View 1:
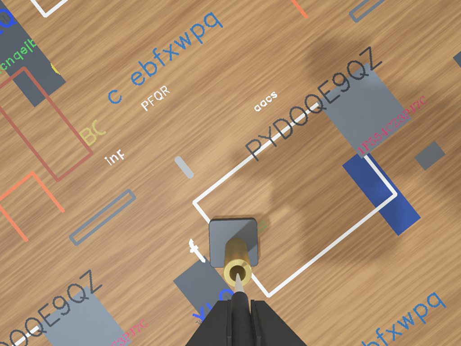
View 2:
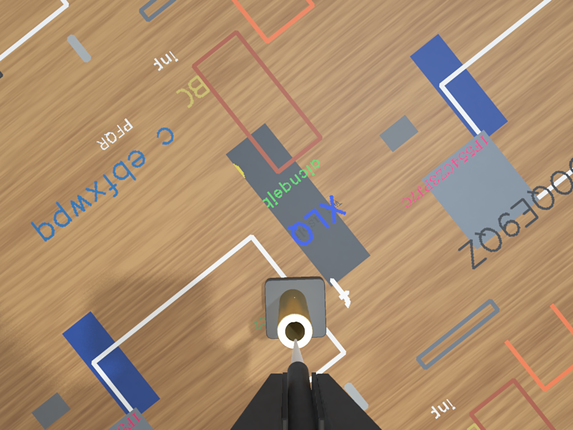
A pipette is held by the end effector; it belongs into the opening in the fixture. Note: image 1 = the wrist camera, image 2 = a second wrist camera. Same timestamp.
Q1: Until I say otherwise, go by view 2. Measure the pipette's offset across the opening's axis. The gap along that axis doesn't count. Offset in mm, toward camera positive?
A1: -1.8 mm
